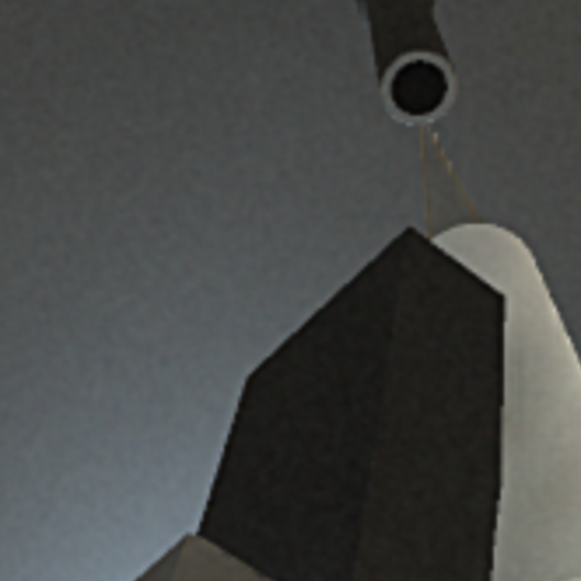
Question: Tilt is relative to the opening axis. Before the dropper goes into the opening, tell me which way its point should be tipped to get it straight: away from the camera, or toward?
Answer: Toward
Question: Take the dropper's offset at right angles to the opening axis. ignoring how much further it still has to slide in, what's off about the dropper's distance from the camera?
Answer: it's too close
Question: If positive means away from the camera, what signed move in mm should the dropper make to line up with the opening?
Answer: +1.2 mm
